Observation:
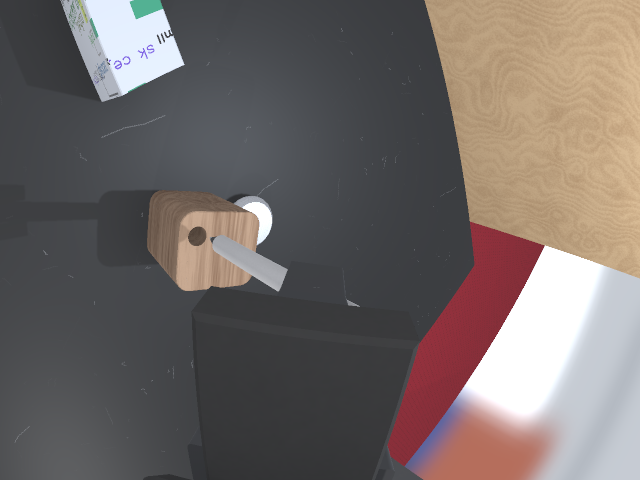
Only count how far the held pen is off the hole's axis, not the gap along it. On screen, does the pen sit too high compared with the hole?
Yes

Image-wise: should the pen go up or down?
Down

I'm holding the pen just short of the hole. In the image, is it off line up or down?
up

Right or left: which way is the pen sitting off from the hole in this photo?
right

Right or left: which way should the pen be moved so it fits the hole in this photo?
left

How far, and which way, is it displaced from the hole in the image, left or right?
3.6 mm right

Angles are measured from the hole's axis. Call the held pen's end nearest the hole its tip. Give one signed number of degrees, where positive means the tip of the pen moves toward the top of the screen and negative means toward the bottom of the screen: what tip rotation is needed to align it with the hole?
2

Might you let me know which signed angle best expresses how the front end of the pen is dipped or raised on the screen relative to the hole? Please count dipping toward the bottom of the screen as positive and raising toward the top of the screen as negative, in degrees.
+2°

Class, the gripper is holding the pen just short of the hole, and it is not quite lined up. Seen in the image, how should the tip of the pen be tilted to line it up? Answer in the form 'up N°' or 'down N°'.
up 2°
